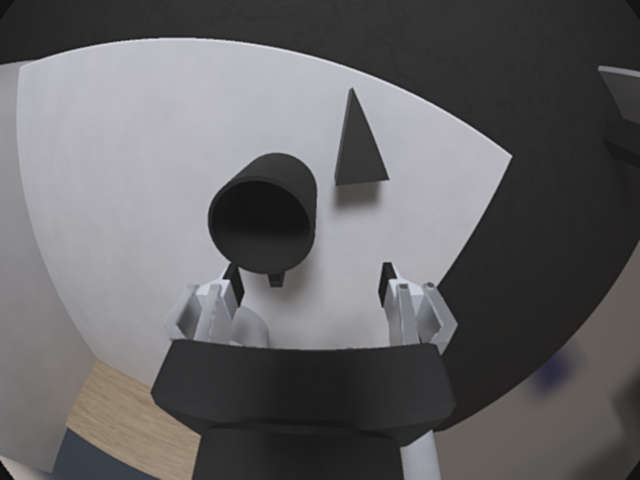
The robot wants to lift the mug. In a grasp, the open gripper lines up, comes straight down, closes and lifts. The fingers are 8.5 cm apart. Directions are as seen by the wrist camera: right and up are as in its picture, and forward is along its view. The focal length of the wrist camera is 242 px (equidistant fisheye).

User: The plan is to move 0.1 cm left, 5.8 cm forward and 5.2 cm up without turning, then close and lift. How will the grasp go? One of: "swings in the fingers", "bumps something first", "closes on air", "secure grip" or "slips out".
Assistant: secure grip
